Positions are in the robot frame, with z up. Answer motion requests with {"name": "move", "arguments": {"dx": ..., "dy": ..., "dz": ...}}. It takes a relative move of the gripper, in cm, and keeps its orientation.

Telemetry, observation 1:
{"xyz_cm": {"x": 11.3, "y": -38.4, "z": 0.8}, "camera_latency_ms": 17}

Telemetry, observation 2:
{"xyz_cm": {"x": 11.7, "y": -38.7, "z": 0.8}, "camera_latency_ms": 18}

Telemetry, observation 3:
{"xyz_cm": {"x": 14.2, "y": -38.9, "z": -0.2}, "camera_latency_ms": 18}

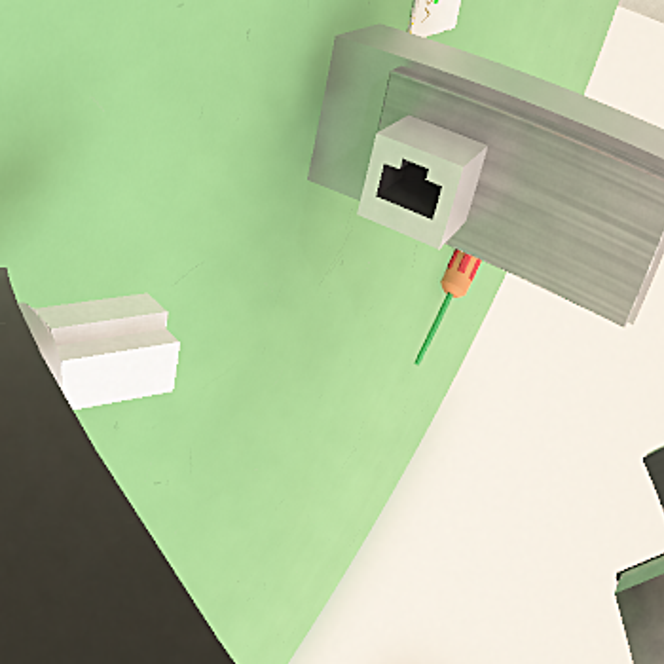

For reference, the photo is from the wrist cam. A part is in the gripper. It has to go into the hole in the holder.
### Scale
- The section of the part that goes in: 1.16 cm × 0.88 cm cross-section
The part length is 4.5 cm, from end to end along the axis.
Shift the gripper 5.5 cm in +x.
{"name": "move", "arguments": {"dx": 5.5, "dy": 0.0, "dz": 0.0}}
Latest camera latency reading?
18 ms
